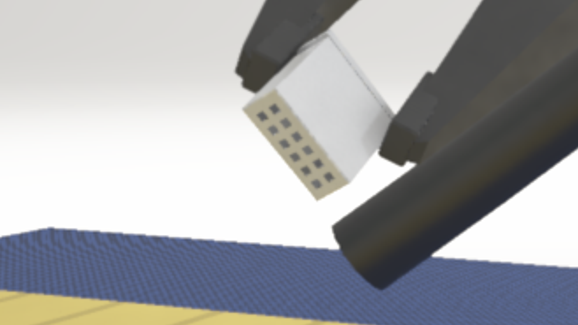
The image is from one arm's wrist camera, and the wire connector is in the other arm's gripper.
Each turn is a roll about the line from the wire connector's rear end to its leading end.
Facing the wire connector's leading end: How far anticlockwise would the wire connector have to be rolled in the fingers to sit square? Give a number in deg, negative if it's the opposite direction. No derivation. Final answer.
+31
